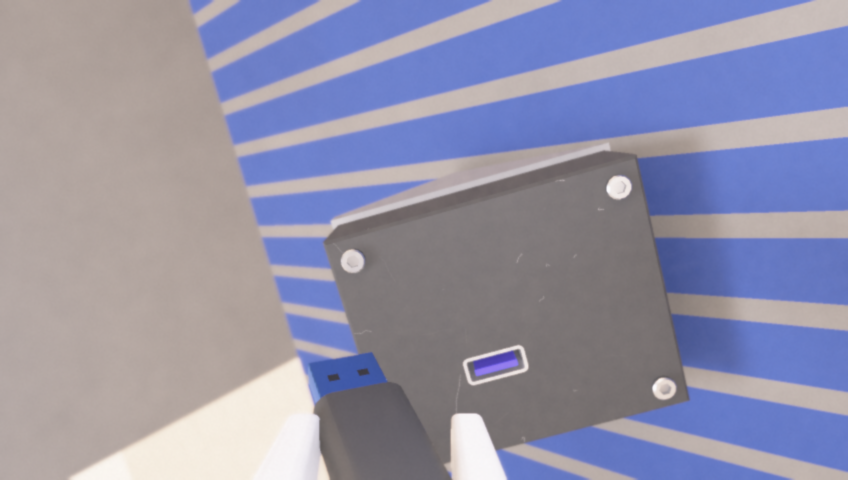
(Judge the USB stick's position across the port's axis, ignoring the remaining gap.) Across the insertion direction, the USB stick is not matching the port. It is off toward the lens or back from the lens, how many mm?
Toward the lens, 9 mm.

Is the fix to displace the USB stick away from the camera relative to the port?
Yes

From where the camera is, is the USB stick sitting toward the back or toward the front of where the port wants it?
front

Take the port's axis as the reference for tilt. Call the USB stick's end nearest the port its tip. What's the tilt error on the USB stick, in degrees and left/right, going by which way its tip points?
21° left

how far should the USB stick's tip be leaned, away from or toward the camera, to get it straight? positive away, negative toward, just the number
+14°

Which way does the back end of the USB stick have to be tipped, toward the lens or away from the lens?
Toward the lens

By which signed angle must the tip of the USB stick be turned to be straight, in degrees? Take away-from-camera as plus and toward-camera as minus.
+14°

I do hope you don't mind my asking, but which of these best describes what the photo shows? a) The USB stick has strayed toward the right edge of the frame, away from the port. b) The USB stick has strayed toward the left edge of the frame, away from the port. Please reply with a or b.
b

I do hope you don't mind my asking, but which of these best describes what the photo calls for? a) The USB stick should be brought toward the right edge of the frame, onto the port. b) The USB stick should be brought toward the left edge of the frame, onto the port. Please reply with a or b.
a

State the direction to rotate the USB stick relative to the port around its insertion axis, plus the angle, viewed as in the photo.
counterclockwise, 16°
